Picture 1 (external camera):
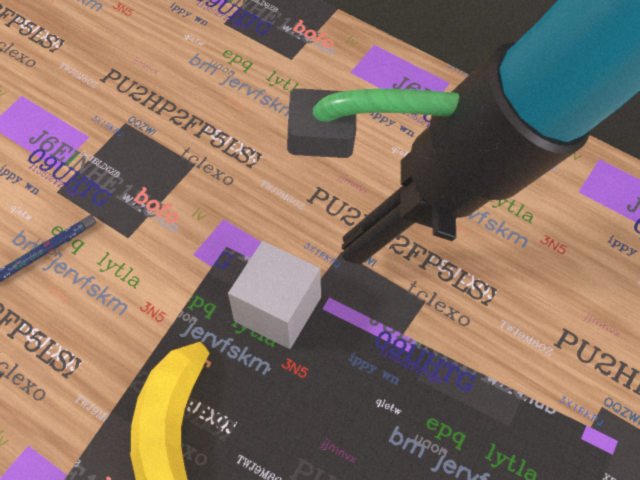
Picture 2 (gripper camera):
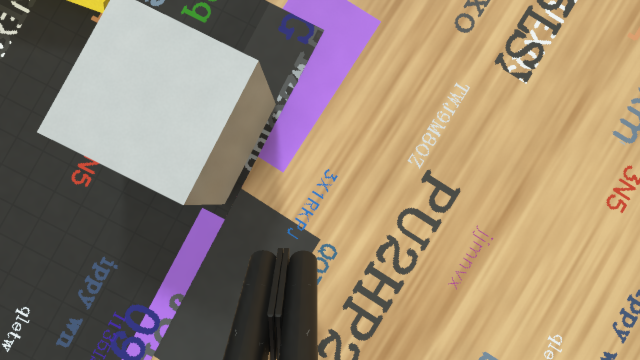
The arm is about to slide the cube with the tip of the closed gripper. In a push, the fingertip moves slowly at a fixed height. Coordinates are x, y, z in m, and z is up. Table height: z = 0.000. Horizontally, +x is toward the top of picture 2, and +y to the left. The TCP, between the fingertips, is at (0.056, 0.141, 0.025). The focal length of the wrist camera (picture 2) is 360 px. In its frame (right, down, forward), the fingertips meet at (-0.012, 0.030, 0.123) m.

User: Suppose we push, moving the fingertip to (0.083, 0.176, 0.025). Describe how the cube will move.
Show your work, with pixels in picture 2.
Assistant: The push goes from (284, 269) to (181, 190).
In picture 2, it goes mostly left.
The center of mass is at (179, 115).
The push's line passes below the center of mass.
Pushing left, below the center of mass, turns it clockwise.
Answer: It slides, and turns clockwise by about 20° (seen from above).

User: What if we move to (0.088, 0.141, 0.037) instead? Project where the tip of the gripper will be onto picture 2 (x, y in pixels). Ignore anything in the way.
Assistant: (281, 175)
